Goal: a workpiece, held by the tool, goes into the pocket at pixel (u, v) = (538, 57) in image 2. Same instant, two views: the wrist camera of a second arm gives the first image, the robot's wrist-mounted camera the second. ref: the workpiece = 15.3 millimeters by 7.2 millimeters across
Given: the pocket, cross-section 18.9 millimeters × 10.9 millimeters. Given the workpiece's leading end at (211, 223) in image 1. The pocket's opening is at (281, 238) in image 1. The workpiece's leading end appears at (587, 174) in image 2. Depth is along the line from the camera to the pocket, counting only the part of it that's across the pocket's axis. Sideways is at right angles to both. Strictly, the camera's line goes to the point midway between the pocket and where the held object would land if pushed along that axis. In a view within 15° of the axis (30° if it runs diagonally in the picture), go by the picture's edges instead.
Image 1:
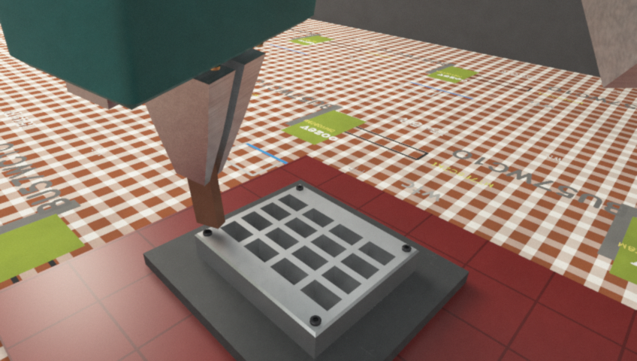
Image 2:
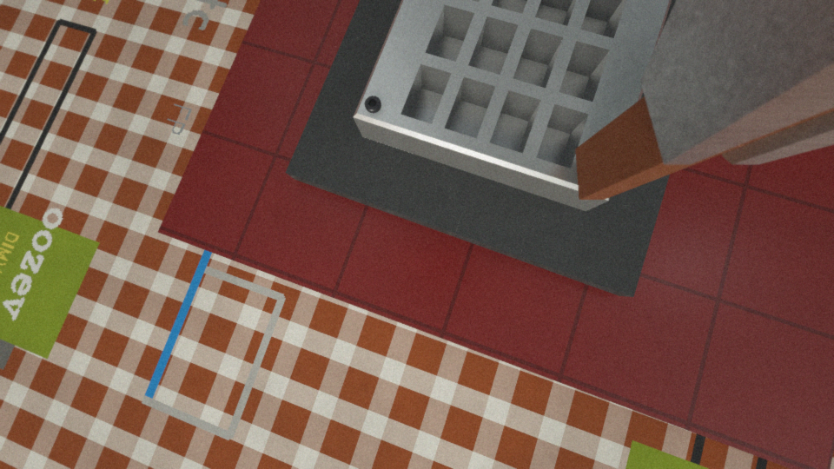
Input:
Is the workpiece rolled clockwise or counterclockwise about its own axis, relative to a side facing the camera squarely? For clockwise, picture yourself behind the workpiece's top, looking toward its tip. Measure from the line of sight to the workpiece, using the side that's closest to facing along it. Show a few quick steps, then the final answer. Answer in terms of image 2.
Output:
Across its tip, its midline runs from (586, 153) to (589, 197)
Square to the camera, that would run from (575, 155) to (600, 194)
So it's rolled about 29° clockwise
Answer: clockwise

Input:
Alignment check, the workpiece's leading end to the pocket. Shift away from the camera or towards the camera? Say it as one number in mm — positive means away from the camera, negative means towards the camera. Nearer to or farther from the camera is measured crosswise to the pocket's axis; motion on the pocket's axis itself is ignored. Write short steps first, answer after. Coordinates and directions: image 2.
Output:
Image 2: tip at (587, 174), pocket at (538, 57)
Image 1: tip at (211, 223), pocket at (281, 238)
Let g be the gap along the axis, d the offset away from image 2's camera, and s the offset to the right in image 2
s ≈ 33.9 mm
In image 2 it looks -22.6 mm out along the axis: 0.63 g + 0.76 d - 0.16 s = -22.6
In image 1 it looks 9.5 mm out along the axis: 0.78 g - 0.57 d - 0.25 s = 9.5
Solving: g = 4.1 mm, d = -26.0 mm
Answer: 26.0

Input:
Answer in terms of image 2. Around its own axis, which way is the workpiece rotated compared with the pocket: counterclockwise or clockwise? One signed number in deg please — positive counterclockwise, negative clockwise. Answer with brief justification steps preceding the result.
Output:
Across its tip, its midline runs from (586, 153) to (589, 197)
Matched to the pocket, that would run from (594, 154) to (581, 195)
So it's rolled about 21° counterclockwise
Answer: 21

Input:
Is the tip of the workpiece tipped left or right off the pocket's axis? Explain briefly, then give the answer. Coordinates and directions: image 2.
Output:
Tip at (587, 174)
20 mm back along its center line: (635, 148)
If it were straight, that would be at (629, 146)
The difference has a component of 6.0 px right
At about 4.51 px/mm, that's 6.0 / 4.51 = 1.3 mm
Its top leans asin(1.3 / 20) = 4° that way, so its tip points left
Answer: left

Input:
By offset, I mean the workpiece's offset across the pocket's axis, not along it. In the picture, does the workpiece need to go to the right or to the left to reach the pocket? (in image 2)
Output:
It needs to go to the left.

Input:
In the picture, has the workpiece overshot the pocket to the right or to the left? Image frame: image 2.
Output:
It has overshot to the right.

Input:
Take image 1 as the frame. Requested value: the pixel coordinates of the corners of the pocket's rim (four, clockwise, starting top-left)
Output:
(264, 234), (278, 227), (299, 241), (285, 250)

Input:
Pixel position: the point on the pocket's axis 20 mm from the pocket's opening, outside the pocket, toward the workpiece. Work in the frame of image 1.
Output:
(281, 210)

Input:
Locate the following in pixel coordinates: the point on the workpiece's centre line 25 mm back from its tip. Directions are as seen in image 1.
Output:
(204, 188)

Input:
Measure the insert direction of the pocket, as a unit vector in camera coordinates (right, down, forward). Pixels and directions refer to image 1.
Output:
[-0.04, 0.86, 0.51]

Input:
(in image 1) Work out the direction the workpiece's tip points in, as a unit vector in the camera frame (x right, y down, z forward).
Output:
[0.01, 0.83, 0.55]

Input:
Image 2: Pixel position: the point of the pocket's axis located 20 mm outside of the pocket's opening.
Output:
(562, 5)

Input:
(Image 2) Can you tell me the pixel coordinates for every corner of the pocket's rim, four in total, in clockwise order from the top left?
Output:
(531, 28), (563, 37), (545, 88), (512, 78)

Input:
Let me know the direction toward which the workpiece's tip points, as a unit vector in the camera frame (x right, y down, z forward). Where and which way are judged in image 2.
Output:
[0.00, 0.12, 0.99]

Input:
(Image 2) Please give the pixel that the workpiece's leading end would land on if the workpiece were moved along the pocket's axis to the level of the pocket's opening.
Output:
(581, 179)

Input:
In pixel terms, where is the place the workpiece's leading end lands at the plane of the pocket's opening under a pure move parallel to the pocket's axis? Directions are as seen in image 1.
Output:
(211, 229)

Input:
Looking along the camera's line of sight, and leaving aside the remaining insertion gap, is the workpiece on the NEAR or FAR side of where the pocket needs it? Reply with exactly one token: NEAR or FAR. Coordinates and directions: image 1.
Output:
FAR

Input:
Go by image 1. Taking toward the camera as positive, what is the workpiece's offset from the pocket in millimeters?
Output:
-14.3 mm

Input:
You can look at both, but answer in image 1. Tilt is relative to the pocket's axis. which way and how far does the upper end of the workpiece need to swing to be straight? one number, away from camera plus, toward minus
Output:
+3°

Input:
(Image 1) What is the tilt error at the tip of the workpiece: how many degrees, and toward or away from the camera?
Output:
3° away from the camera
